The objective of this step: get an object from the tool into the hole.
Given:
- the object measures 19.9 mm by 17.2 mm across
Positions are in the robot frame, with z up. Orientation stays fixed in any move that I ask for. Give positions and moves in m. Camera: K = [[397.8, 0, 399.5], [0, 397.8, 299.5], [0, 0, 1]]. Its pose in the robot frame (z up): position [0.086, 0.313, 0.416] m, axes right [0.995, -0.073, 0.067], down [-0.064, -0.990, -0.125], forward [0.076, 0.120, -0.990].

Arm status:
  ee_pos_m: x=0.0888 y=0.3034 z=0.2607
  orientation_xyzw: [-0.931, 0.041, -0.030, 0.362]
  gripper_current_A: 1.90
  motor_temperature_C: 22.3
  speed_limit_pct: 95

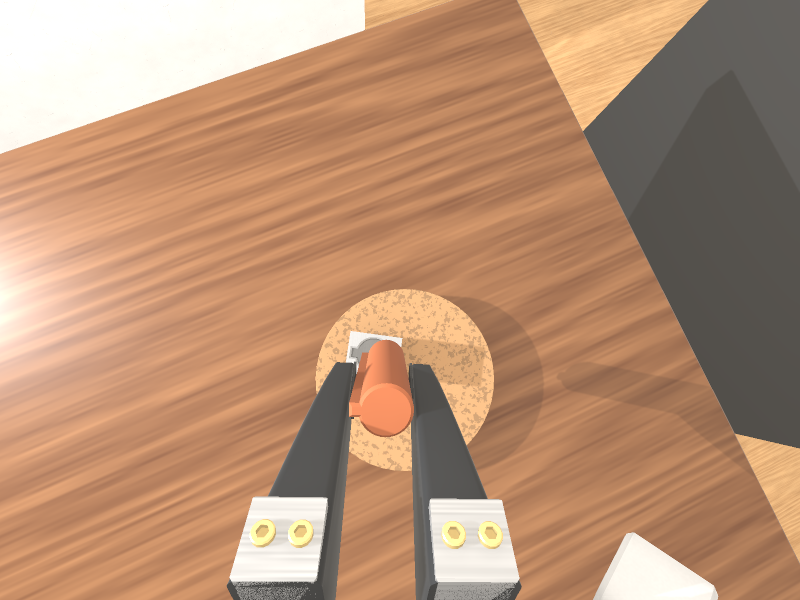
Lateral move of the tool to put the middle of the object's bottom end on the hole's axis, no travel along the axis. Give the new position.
x=0.0829 y=0.3044 z=0.2607
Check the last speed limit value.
95%
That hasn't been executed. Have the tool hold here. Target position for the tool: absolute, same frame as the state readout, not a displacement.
x=0.0888 y=0.3034 z=0.2607
